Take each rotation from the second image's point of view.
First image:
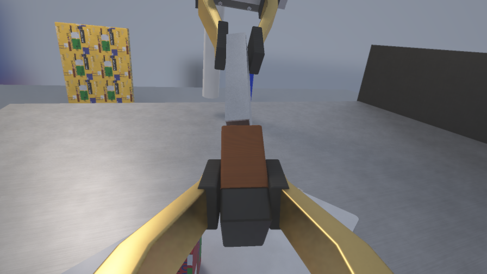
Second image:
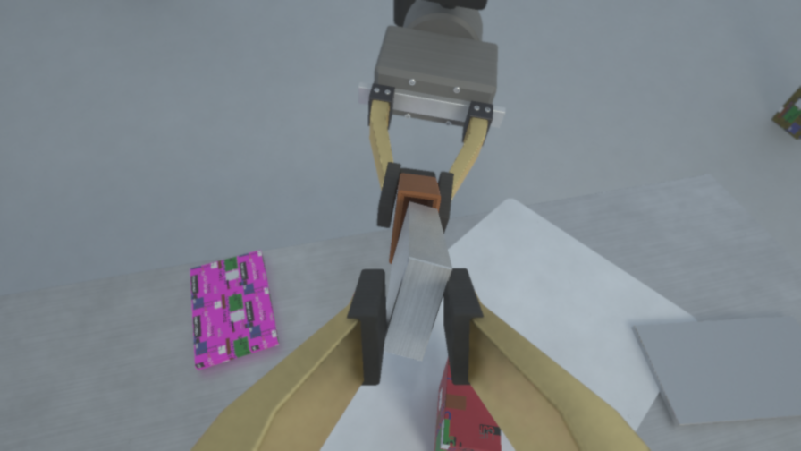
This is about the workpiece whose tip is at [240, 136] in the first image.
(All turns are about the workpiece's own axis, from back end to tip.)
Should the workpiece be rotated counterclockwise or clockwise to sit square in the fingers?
counterclockwise
